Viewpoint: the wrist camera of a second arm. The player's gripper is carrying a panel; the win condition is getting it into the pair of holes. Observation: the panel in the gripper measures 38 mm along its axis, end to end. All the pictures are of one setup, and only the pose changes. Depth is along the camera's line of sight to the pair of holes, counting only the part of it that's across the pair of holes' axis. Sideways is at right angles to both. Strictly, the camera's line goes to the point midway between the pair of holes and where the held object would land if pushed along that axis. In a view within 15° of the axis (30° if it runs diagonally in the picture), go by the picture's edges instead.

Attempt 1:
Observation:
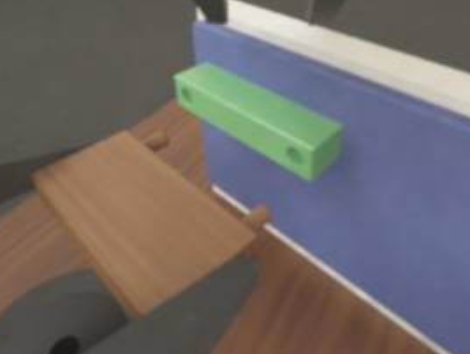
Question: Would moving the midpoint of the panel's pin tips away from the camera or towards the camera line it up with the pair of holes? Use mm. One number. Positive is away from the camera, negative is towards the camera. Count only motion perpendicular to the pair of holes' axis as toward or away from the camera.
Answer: -7.4
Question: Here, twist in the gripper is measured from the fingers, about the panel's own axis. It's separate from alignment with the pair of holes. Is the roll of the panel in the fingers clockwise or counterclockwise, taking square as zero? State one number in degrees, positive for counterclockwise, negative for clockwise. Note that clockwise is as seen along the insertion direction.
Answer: 0.0
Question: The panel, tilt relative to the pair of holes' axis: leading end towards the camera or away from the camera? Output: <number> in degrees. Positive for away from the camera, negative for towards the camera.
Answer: -1.0
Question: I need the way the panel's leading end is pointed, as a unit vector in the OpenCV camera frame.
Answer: [0.68, -0.39, 0.61]

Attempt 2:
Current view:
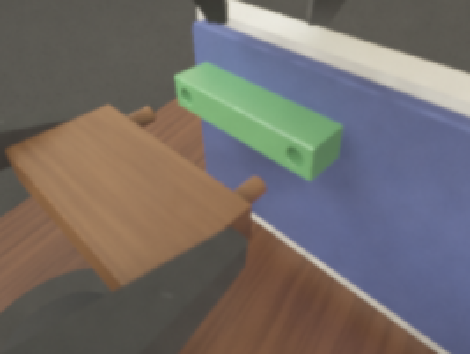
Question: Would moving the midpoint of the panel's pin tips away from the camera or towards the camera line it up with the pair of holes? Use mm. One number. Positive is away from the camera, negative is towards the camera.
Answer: 0.0
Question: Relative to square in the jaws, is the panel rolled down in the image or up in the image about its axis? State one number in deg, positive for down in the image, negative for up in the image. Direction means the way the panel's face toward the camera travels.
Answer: 0.0
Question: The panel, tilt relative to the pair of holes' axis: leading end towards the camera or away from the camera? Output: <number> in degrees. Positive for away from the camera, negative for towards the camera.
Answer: 0.0
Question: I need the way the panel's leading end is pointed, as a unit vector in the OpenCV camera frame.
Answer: [0.66, -0.41, 0.63]
